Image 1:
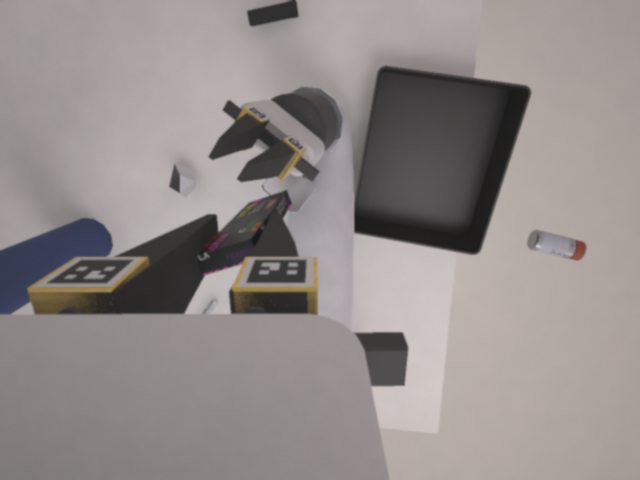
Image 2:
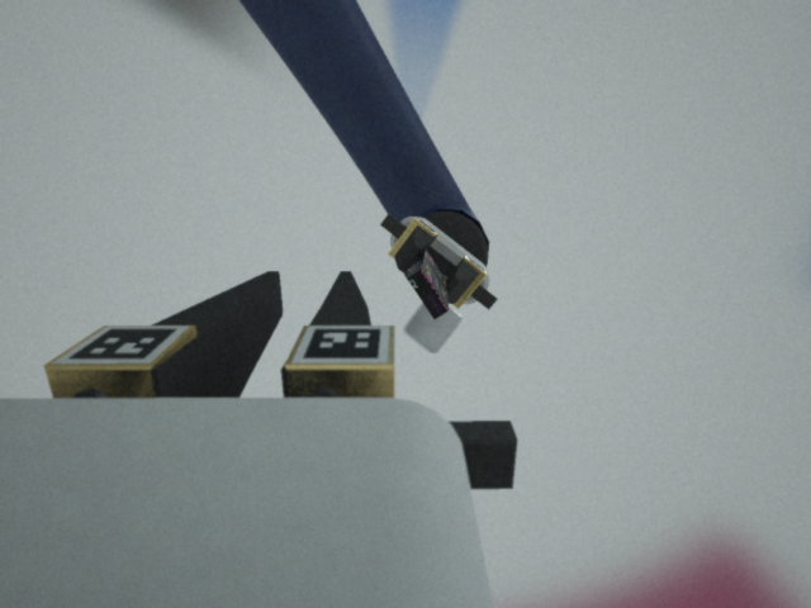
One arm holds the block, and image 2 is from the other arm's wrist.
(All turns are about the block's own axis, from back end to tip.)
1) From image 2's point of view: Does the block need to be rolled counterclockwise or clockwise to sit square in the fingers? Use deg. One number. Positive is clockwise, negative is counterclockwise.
-20
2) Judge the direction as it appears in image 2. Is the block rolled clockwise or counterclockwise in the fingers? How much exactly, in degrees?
clockwise, 20 degrees
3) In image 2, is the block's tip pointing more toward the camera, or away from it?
toward
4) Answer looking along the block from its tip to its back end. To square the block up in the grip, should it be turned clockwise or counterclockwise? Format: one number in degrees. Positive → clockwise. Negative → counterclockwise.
-20
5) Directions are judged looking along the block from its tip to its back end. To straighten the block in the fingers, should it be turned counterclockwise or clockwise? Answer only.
counterclockwise
